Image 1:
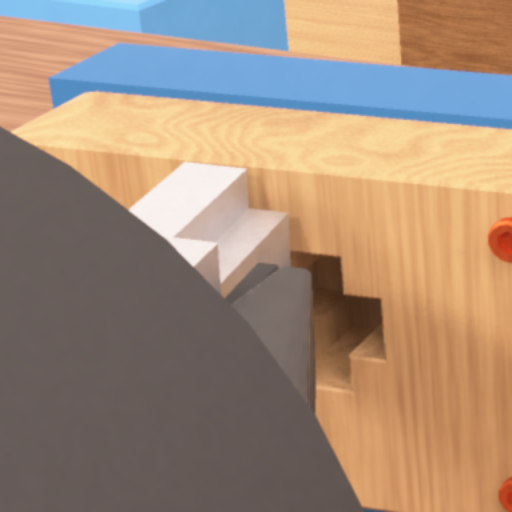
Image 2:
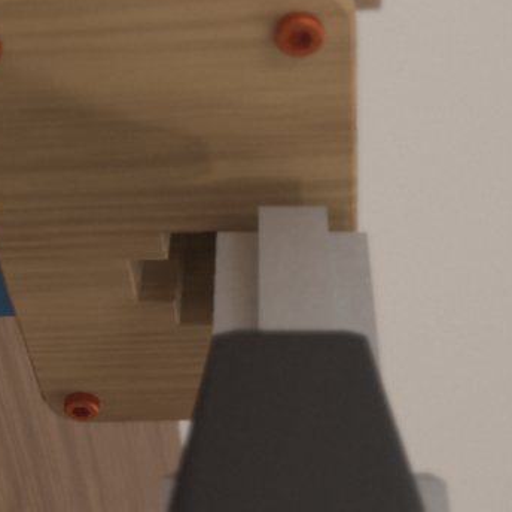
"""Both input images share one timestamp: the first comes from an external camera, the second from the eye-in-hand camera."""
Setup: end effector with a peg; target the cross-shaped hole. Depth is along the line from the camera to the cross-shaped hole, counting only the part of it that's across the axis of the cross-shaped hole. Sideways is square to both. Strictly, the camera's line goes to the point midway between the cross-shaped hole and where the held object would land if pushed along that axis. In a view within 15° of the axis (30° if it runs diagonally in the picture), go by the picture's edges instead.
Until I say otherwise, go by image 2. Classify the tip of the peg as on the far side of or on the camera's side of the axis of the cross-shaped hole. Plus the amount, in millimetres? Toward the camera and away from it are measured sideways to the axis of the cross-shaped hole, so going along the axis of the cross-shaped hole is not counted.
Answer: camera's side, 9.7 mm

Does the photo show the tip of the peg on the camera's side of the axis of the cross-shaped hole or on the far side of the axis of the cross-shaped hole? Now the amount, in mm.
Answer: camera's side, 9.7 mm
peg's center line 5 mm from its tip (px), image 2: (292, 292)
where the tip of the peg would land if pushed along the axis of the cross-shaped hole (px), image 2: (290, 226)
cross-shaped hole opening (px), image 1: (315, 322)
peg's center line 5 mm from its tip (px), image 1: (203, 251)

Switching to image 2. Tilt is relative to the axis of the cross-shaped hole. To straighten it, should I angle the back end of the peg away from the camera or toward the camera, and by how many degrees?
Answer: Toward the camera, 6.8 degrees

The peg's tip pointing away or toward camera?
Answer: toward
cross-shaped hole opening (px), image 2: (202, 280)

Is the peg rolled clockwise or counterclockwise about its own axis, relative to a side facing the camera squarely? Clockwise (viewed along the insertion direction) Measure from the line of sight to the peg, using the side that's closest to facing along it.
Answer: clockwise

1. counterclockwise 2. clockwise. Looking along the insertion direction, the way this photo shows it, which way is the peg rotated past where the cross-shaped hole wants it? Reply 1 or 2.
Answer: 2

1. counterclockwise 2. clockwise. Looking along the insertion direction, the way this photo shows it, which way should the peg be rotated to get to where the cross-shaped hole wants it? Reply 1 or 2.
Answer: 1
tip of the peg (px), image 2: (291, 250)

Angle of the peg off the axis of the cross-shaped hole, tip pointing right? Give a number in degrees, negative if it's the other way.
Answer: -0.5
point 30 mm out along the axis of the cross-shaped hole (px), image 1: (183, 440)
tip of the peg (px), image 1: (220, 234)

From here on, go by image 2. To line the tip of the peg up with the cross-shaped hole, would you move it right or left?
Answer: left

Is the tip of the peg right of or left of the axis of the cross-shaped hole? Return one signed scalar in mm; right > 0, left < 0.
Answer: +9.9
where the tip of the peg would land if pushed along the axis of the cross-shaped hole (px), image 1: (234, 224)
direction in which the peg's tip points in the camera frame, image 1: [0.19, -0.49, 0.85]
